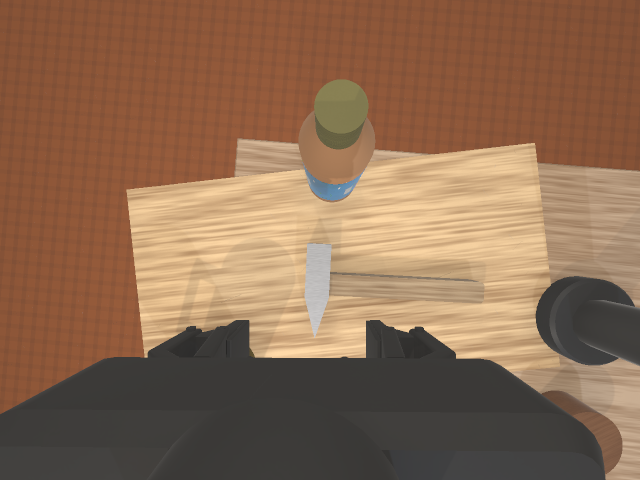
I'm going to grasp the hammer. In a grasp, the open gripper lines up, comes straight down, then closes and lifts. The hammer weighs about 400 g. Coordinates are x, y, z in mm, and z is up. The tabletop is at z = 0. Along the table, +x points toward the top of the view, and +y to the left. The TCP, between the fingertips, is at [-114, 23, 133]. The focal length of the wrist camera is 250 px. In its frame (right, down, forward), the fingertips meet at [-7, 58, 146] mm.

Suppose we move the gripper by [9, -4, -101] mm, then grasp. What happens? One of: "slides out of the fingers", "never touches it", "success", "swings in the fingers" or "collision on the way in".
never touches it
